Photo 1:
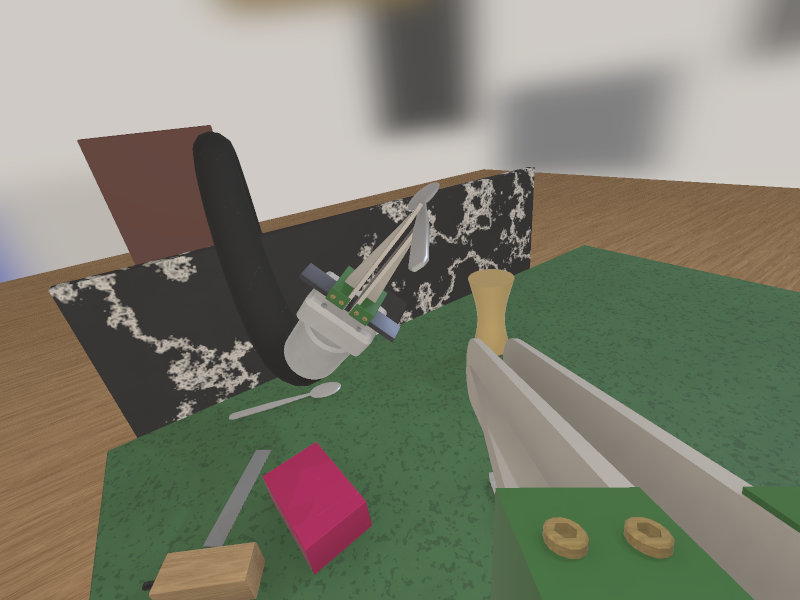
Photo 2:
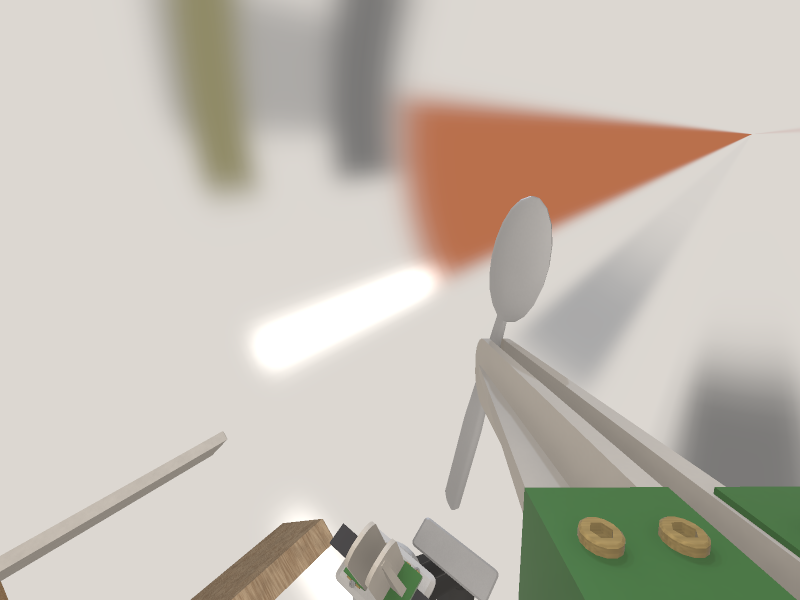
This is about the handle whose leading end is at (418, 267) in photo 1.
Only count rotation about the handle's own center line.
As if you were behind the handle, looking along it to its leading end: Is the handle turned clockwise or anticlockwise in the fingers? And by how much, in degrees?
18.0 degrees anticlockwise

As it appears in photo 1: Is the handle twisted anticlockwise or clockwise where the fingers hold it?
Clockwise

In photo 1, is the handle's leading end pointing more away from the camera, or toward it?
Toward

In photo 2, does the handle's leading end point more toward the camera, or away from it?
Away
